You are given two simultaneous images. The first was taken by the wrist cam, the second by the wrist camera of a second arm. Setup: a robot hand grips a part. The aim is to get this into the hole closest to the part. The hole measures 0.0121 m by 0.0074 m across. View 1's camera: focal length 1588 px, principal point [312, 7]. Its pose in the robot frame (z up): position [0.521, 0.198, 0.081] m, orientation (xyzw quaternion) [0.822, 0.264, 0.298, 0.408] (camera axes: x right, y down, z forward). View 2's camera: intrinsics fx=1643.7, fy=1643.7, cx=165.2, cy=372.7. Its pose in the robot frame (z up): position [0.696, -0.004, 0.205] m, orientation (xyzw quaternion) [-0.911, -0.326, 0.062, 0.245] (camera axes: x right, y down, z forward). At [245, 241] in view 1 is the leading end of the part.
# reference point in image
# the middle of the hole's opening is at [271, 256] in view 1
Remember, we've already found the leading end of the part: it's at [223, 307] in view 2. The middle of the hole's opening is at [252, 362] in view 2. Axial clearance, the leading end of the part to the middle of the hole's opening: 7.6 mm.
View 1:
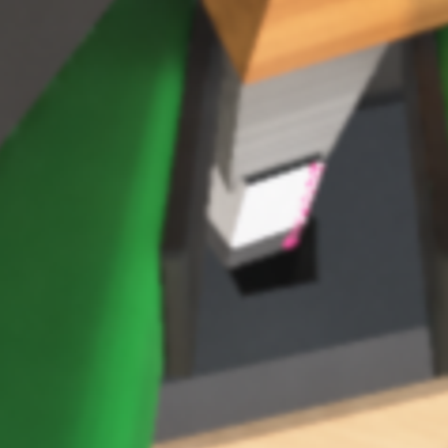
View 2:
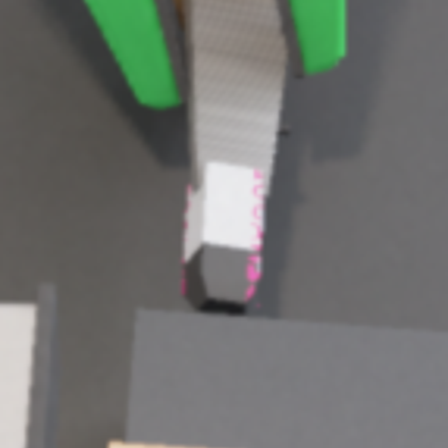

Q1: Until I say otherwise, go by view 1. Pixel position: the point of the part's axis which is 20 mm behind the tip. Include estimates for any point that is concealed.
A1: [271, 151]
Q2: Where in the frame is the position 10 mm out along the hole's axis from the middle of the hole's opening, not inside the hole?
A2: [284, 216]
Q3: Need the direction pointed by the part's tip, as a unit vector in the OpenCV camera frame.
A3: [-0.16, 0.54, 0.83]
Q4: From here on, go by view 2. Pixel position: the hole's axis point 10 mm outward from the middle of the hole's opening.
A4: [255, 298]
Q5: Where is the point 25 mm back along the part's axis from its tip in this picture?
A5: [231, 156]
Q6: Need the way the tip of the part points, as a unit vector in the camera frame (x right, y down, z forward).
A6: [-0.06, 0.87, -0.49]
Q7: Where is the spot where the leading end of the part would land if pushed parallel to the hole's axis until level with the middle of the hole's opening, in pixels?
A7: [221, 357]
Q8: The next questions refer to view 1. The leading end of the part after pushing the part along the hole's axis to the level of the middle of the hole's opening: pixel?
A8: [236, 271]
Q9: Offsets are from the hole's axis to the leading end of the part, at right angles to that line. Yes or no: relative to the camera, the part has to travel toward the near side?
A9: No
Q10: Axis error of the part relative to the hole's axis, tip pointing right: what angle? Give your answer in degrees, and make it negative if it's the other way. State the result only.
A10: 0
